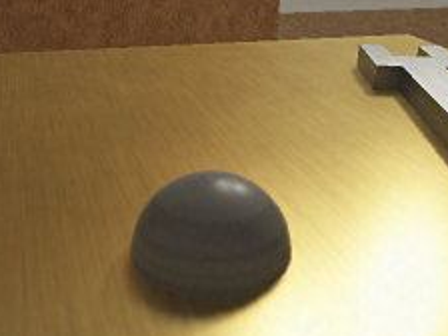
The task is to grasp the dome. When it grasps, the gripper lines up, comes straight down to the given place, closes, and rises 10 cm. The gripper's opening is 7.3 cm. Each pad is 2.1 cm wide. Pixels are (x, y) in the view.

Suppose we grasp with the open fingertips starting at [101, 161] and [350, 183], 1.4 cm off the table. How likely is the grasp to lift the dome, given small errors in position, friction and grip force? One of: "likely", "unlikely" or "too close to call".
unlikely
